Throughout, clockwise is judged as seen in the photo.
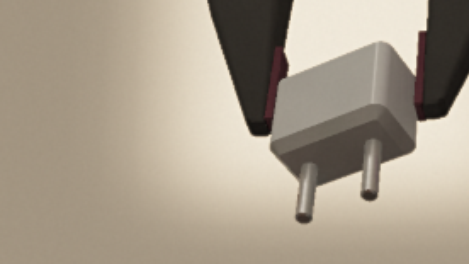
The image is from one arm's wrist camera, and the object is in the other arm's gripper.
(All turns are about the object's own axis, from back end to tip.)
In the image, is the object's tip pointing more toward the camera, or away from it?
Toward
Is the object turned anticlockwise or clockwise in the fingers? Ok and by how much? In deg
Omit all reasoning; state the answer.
Anticlockwise, 19°
